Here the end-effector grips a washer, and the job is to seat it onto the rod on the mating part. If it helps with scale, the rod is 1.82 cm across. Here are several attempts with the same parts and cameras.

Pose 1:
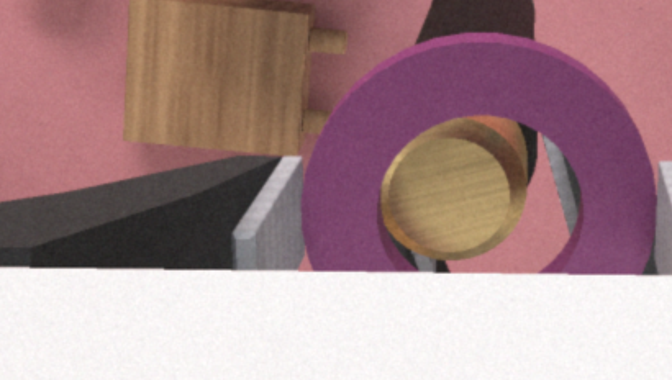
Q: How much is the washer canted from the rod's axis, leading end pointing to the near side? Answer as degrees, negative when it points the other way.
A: 0
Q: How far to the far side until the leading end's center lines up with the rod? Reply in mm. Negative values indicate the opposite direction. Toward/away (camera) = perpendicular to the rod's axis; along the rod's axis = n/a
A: 1
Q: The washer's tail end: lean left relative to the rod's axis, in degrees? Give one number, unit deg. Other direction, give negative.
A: -2
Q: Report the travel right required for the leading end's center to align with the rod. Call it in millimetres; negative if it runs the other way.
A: -4
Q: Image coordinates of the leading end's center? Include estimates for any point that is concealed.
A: (480, 198)
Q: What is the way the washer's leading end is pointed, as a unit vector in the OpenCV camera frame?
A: [-0.06, -0.20, 0.98]

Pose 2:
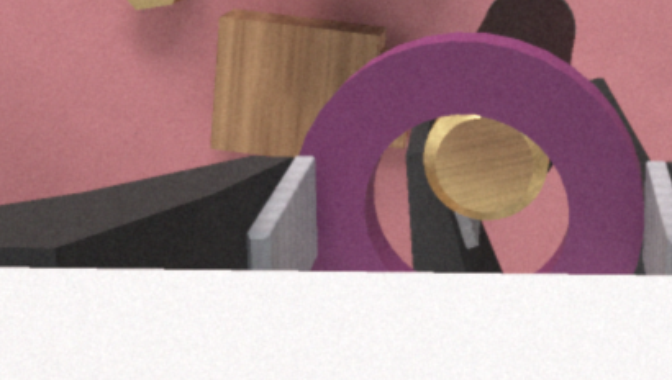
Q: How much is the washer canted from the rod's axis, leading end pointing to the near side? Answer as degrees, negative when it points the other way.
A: 2
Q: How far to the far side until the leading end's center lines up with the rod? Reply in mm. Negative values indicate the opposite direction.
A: 6
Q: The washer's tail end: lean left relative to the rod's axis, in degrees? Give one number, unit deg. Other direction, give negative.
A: 1
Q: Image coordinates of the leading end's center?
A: (472, 198)
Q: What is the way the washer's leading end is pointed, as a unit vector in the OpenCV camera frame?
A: [0.08, -0.19, 0.98]

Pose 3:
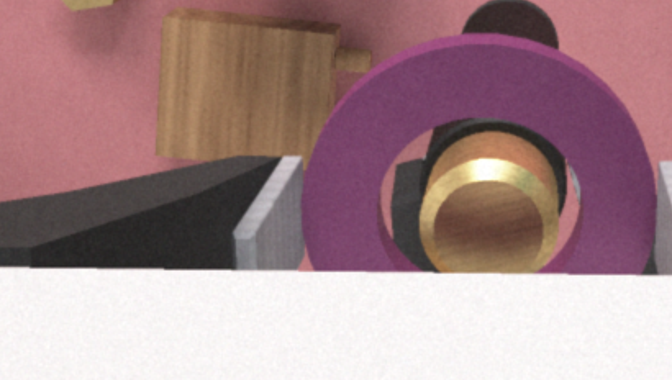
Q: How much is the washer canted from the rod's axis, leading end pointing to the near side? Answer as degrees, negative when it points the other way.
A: 2
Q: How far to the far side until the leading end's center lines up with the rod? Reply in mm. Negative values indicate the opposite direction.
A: 10
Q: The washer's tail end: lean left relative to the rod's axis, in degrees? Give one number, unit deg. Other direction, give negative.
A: -3
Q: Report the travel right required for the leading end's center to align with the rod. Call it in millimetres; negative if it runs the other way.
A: 1
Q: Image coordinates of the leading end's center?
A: (481, 197)
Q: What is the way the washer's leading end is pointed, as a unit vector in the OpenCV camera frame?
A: [-0.05, -0.24, 0.97]

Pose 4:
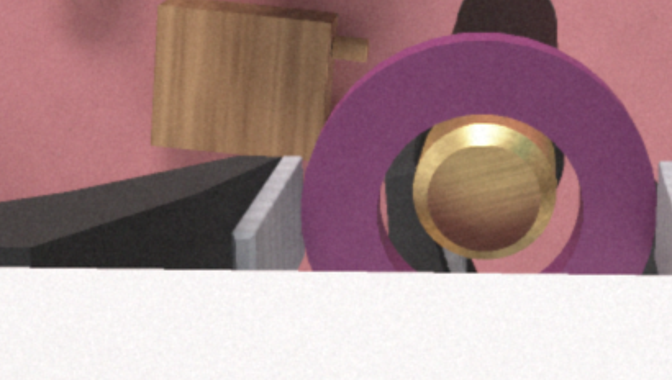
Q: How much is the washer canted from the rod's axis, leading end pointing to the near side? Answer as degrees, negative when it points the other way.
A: -1
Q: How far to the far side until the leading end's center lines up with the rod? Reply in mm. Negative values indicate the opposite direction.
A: 4
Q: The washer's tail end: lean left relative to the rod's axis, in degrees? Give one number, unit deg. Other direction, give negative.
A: -3
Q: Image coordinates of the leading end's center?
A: (480, 199)
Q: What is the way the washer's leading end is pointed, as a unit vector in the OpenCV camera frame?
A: [-0.07, -0.18, 0.98]

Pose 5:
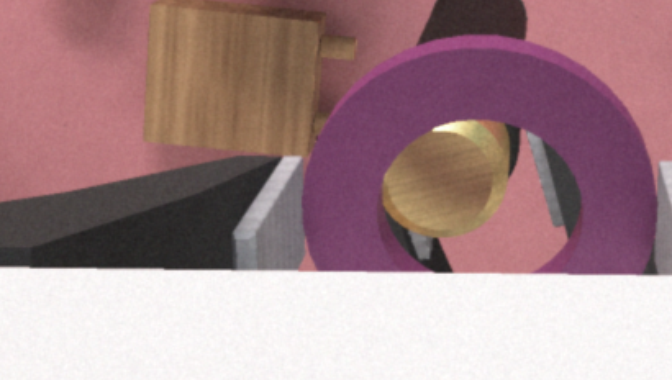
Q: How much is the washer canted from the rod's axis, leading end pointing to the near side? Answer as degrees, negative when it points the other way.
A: 6
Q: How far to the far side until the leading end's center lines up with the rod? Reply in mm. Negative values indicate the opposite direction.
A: 7
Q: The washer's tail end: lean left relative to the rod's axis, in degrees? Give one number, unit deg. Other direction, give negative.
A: -1
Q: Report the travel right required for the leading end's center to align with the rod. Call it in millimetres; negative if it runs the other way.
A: -6
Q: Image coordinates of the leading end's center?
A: (482, 196)
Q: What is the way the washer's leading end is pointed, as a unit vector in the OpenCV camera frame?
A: [-0.01, -0.29, 0.96]

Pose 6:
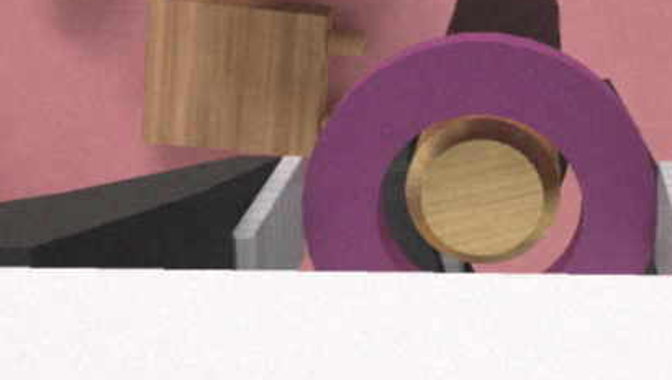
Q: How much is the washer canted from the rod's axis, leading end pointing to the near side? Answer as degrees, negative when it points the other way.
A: 0
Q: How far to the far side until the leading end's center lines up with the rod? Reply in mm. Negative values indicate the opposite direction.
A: 0
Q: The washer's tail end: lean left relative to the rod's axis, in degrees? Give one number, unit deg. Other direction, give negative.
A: 0
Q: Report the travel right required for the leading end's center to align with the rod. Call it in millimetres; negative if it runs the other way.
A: 0
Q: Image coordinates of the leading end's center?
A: (482, 198)
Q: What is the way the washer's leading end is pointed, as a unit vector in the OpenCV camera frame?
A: [-0.01, -0.19, 0.98]

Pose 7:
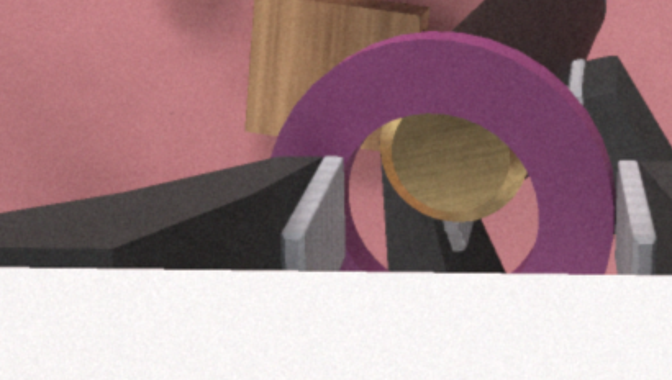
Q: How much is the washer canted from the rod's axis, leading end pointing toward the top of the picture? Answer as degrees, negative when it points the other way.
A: 0
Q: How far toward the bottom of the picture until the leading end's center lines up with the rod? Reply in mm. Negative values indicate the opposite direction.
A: -4
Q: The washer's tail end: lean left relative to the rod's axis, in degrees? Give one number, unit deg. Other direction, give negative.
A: 0
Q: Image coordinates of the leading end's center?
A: (445, 198)
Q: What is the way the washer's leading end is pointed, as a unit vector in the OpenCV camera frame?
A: [0.13, -0.17, 0.98]

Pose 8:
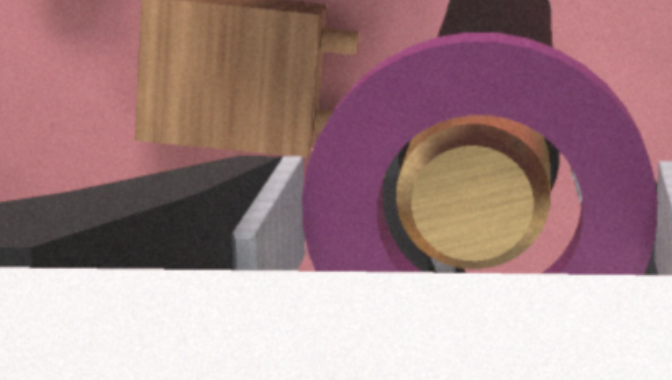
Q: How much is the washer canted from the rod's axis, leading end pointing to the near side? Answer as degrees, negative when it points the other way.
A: 0
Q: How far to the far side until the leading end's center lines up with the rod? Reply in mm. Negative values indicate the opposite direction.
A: 1
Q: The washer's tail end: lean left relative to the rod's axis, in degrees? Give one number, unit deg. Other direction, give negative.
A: 0
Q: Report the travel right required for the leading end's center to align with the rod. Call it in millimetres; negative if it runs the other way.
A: -1
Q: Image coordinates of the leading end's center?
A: (482, 198)
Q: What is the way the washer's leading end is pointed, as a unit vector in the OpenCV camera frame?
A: [-0.01, -0.19, 0.98]
